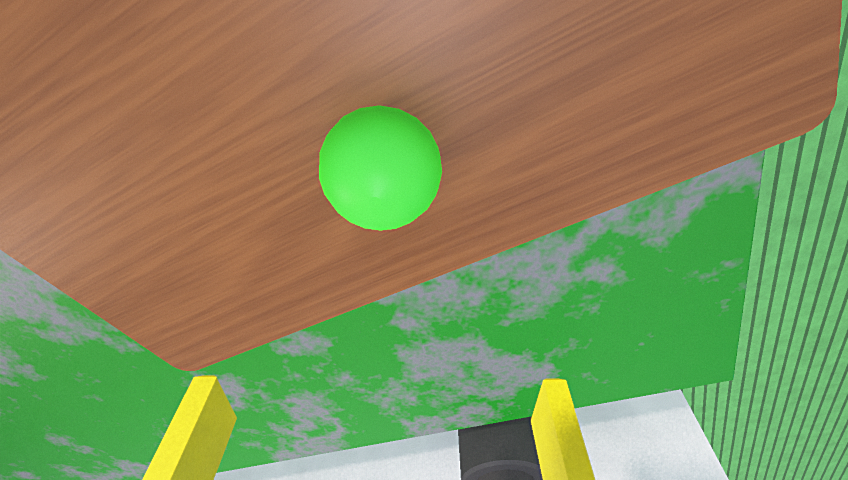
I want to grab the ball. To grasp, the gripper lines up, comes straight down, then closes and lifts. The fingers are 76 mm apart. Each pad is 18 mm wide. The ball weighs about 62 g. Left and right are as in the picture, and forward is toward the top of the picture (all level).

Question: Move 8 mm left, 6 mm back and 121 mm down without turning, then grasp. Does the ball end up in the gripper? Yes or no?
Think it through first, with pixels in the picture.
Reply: Open fingertips: (308, 175) and (466, 176)
Their height above the table: 31 mm
Way in: clear.
The fingers overlap it by 28 mm from their tips.
Width at the pads: 58 mm
Once gripped, the pads press on it about 10° from head-on.
Weight: about 62 g
Center of mass: (381, 169), 3 mm horizontally from the middle of where it's gripped
The pads can hold that.
Answer: Yes

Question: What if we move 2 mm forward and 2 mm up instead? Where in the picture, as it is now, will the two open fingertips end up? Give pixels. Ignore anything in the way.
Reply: (222, 397) and (539, 400)

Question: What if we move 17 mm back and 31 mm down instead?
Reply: (278, 337) and (508, 339)

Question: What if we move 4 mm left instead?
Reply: (212, 393) and (518, 396)

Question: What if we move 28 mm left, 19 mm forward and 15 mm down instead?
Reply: (117, 293) and (422, 296)
